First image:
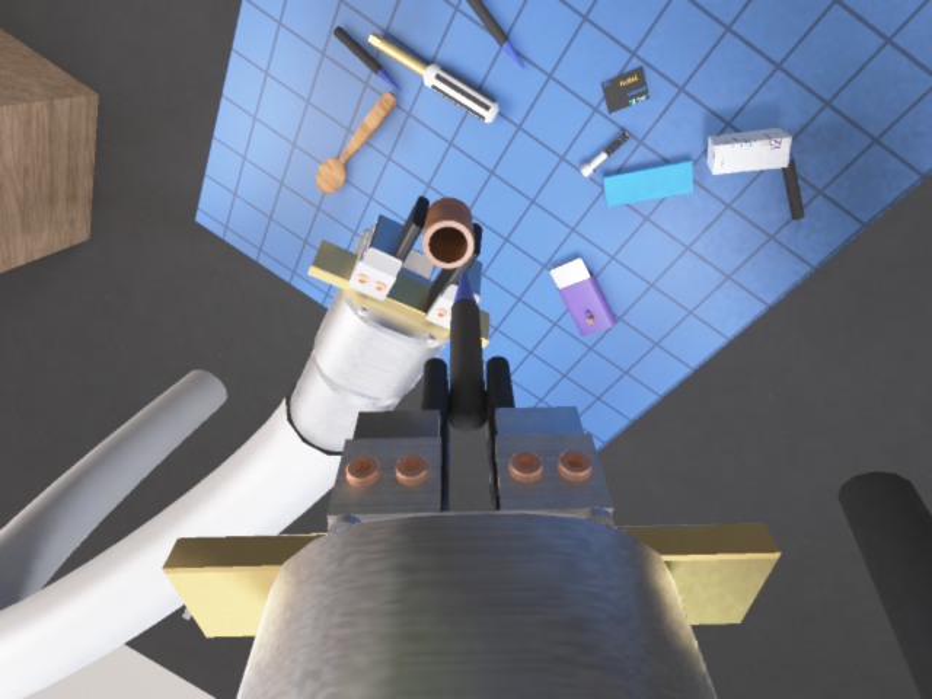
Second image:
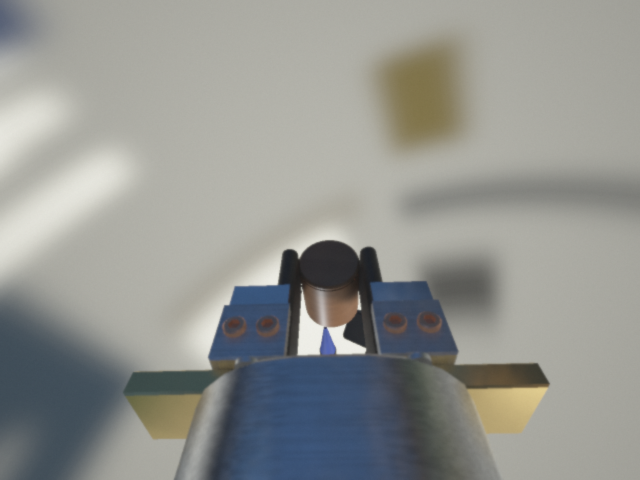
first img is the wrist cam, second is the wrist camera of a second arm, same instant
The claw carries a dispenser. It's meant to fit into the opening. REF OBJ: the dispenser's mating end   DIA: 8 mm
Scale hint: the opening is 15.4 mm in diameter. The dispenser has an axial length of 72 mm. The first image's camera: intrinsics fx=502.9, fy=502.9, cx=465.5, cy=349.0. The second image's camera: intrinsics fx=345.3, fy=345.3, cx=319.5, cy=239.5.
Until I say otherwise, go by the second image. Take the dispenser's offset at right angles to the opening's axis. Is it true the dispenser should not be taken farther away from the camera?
Yes
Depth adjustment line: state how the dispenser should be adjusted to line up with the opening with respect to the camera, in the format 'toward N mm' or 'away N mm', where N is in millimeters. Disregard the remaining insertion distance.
toward 5.1 mm
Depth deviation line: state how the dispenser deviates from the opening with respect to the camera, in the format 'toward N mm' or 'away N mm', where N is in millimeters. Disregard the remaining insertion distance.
away 5.1 mm
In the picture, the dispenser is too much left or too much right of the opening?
Too much left
